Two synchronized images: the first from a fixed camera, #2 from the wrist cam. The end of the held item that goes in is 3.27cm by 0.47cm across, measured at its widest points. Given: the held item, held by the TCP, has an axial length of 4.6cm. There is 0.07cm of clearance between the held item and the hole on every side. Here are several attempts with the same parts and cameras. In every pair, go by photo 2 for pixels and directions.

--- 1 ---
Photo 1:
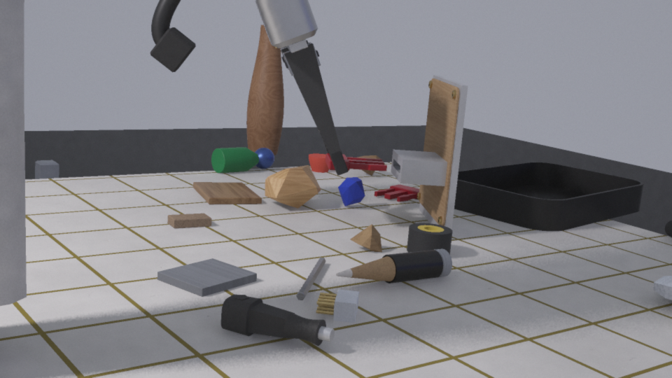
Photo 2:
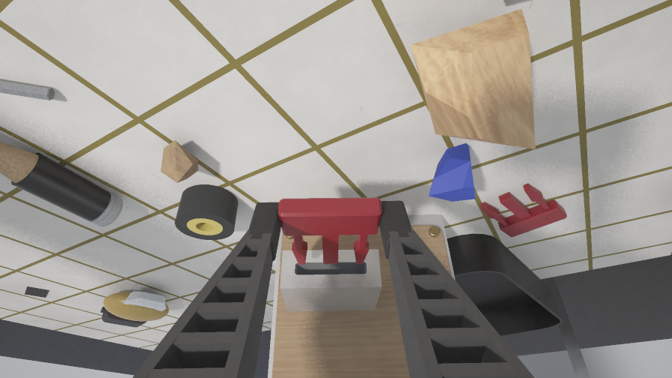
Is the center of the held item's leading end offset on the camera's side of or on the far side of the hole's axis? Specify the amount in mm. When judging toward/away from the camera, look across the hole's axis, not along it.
0 mm

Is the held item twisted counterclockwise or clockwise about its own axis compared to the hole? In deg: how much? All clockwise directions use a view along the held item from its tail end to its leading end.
0 degrees

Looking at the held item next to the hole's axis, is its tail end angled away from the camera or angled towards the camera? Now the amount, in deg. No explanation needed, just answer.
0 degrees

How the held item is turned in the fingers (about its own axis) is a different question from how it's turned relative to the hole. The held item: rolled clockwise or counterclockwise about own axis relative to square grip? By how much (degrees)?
0 degrees

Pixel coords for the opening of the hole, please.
(330, 268)

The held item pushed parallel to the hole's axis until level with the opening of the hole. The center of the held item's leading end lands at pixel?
(330, 268)

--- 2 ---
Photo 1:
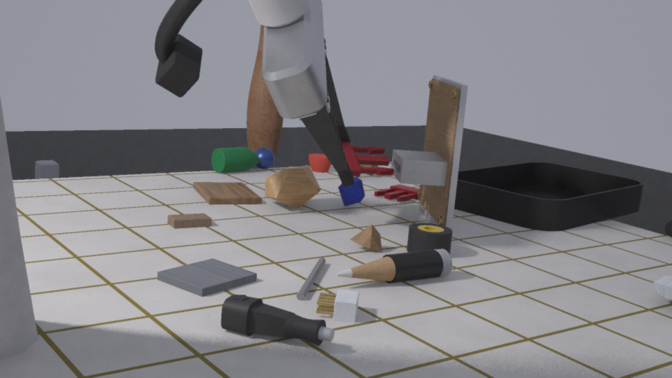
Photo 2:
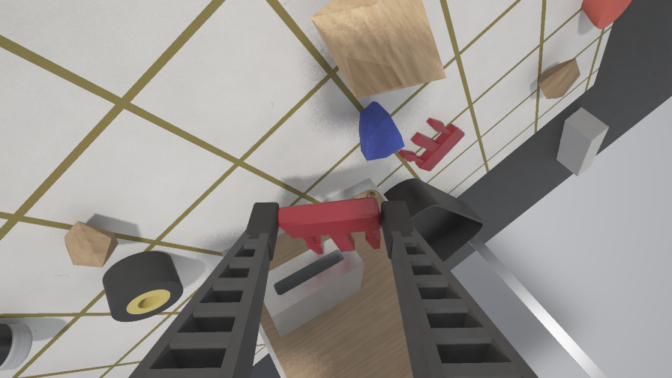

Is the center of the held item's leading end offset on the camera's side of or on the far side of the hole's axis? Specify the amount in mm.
10 mm to the far side

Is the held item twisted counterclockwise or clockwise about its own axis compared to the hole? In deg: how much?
30 degrees clockwise

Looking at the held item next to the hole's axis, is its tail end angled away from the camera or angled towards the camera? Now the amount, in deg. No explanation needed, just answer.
9 degrees towards

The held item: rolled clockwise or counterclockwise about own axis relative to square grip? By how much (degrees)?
1 degree counterclockwise

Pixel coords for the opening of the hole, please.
(309, 271)

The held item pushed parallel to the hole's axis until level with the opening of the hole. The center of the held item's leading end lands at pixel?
(347, 250)

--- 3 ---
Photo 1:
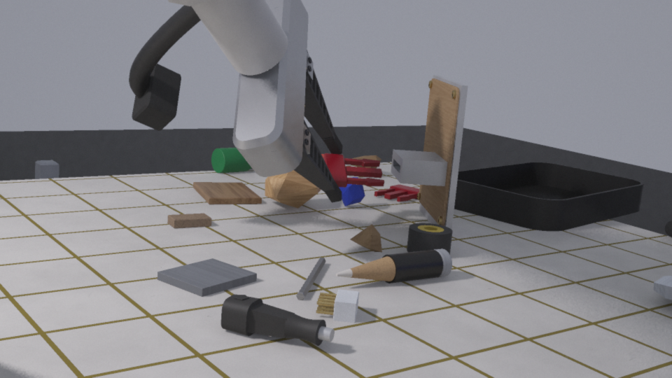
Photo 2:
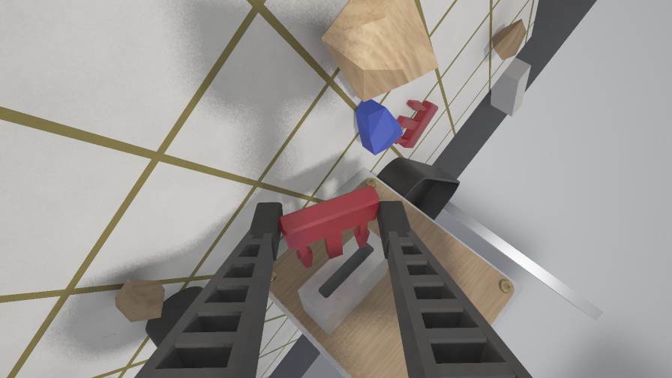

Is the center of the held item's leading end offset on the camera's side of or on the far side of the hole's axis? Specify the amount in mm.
4 mm to the far side

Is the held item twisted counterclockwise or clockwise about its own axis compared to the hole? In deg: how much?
25 degrees clockwise

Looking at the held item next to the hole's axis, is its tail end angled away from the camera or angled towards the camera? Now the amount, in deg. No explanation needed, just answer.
3 degrees towards

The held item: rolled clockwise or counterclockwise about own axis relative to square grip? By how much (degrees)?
20 degrees counterclockwise

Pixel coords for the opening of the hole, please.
(346, 269)

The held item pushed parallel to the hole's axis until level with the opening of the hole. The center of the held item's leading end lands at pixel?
(335, 262)

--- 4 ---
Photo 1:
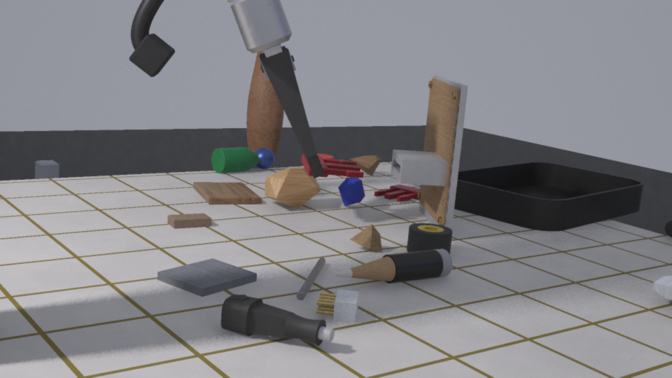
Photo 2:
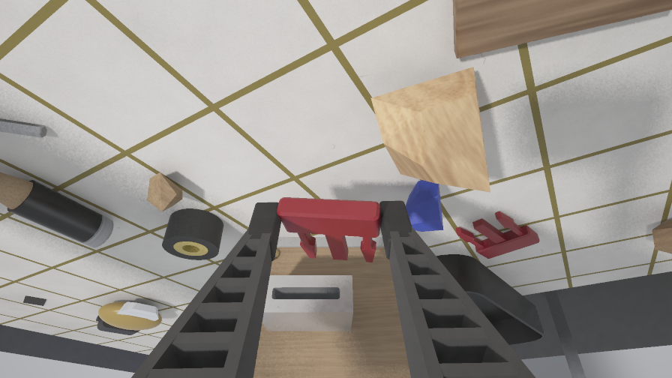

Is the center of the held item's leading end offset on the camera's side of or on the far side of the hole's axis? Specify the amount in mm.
7 mm to the far side

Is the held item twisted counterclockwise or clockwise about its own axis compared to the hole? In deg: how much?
7 degrees clockwise

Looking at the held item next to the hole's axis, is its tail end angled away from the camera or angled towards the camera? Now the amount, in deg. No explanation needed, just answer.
3 degrees towards

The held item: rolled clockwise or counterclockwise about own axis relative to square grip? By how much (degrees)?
8 degrees clockwise

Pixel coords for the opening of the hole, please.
(306, 293)

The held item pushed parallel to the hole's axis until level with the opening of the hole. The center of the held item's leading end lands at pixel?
(340, 277)
